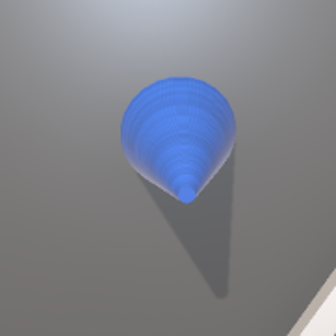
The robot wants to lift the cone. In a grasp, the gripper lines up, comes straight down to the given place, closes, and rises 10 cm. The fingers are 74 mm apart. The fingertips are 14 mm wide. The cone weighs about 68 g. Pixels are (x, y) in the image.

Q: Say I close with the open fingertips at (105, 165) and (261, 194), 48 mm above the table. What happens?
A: It's held firmly, and lifts cleanly.
